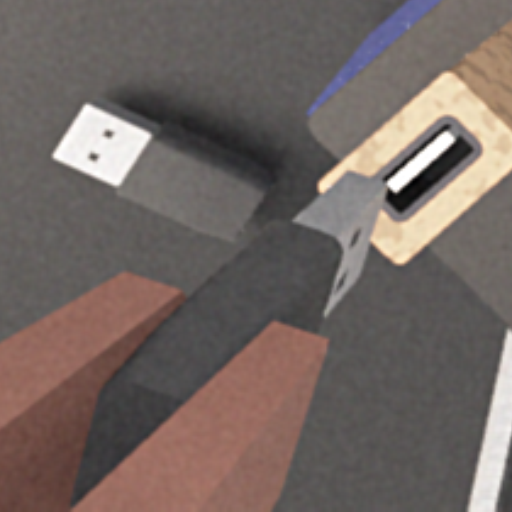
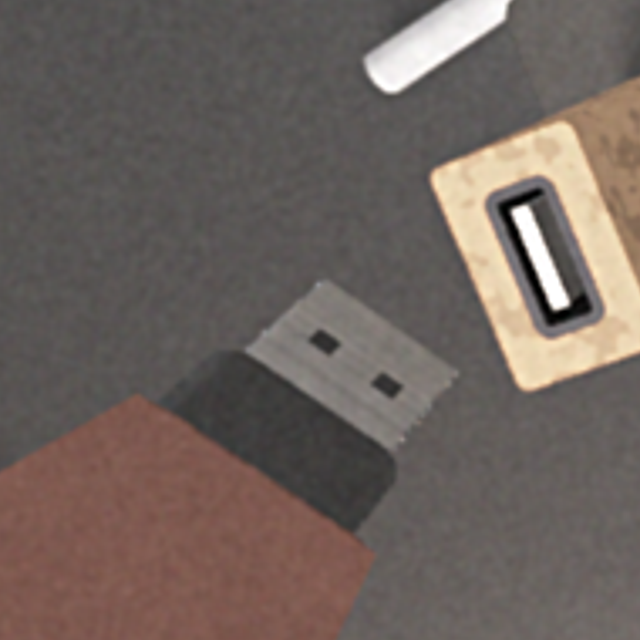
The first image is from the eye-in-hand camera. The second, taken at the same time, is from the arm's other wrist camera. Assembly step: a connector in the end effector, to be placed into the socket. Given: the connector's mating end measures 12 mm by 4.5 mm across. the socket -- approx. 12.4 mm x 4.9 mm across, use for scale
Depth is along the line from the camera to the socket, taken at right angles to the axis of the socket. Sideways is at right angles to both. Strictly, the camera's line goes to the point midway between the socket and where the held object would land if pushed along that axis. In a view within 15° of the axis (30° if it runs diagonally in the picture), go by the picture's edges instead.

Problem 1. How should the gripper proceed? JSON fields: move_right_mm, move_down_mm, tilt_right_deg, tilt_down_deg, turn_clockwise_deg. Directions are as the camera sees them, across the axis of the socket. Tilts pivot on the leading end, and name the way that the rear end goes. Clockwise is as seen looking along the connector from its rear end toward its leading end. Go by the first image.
{"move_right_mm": 0.0, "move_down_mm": 1.7, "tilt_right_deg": 6, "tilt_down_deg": -8, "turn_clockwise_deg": 27}
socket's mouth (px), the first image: (423, 168)
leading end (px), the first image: (353, 223)
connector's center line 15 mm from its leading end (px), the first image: (274, 307)
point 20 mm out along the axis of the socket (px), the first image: (363, 230)
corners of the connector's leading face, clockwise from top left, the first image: (347, 166), (390, 182), (359, 277), (317, 263)
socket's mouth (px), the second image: (545, 257)
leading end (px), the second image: (377, 344)
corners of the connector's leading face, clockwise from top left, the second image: (326, 276), (460, 370), (426, 410), (292, 317)
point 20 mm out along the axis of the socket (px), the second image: (417, 340)
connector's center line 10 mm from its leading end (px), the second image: (306, 418)
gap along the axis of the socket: 22.5 mm
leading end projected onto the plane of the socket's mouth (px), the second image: (527, 250)
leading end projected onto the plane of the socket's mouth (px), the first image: (423, 155)
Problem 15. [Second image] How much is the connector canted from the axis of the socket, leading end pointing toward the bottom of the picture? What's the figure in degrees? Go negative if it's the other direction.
-10
